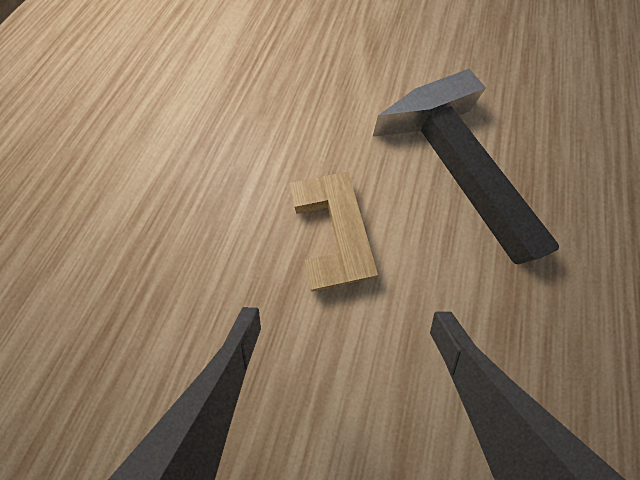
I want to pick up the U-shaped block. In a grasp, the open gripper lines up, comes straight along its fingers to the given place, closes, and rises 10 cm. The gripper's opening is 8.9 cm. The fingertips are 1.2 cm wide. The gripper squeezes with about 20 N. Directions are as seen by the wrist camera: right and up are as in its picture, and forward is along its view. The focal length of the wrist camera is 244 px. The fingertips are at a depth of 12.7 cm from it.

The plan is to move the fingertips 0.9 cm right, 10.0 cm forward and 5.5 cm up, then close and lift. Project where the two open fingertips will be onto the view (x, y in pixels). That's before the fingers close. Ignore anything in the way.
(295, 225) and (391, 226)

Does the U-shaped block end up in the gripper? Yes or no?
Yes

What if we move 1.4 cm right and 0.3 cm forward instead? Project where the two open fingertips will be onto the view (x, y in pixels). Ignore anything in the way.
(288, 316) and (455, 320)

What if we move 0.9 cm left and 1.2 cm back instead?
(234, 327) and (423, 331)

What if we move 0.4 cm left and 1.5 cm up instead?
(253, 289) and (424, 293)

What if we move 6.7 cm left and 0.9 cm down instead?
(132, 336) and (300, 340)
